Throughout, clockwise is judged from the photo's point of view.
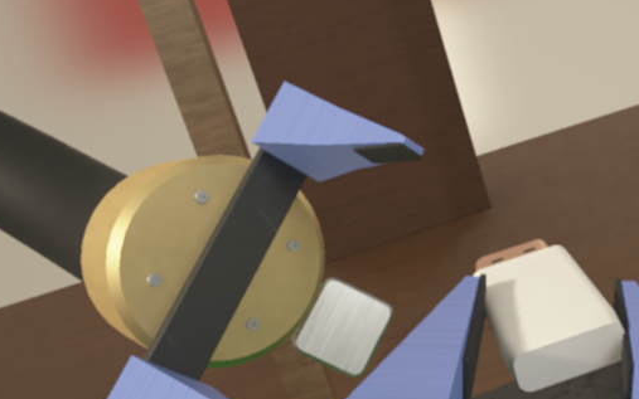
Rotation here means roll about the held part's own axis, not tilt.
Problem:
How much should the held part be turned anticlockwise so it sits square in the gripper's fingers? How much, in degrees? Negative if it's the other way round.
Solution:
-15
